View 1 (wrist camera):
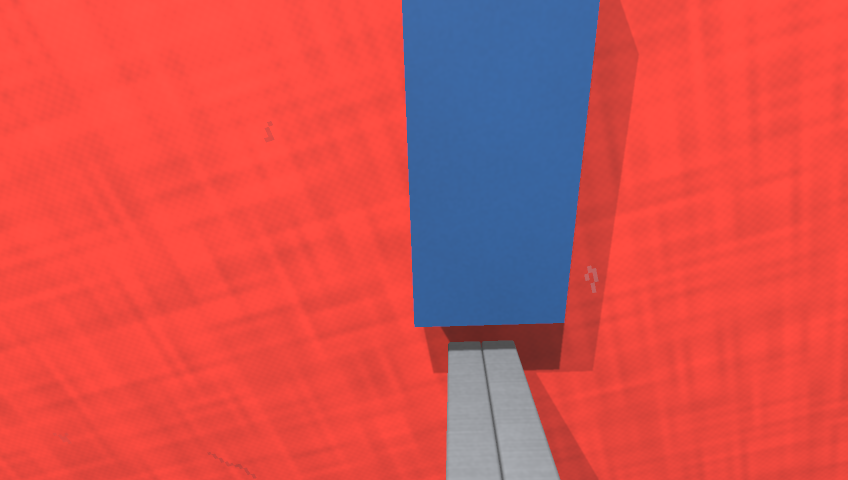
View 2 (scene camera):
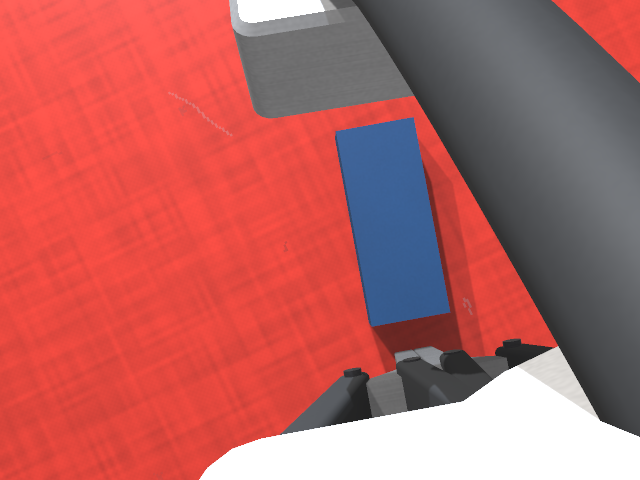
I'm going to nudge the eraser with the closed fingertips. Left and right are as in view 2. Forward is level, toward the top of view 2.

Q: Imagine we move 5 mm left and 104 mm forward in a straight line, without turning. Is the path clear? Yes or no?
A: No
